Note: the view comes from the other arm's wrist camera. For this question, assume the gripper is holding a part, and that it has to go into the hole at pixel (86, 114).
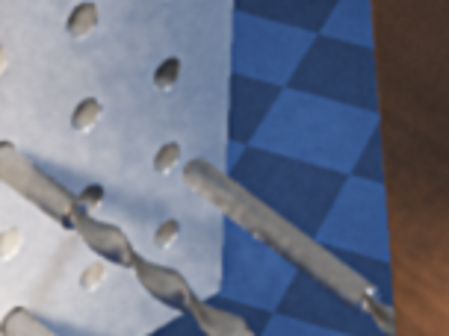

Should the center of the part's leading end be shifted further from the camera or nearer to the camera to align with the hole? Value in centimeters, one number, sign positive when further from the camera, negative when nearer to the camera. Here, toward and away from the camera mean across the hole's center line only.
-0.75
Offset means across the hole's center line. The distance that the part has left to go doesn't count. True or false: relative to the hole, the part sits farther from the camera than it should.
True
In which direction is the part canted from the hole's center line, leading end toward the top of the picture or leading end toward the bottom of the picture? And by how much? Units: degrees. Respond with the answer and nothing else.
up, 1 degree
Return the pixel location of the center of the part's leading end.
(191, 169)
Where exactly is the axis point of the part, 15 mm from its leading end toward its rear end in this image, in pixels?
(291, 244)
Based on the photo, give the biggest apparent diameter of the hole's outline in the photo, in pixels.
35 px
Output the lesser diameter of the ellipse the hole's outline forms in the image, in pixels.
23 px
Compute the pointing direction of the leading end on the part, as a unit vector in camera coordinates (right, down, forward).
[-0.72, -0.58, 0.39]
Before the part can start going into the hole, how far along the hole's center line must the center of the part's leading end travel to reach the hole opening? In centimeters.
0.91 cm
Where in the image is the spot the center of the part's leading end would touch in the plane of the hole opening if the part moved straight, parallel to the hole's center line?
(132, 127)
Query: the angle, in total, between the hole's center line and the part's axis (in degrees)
2 degrees
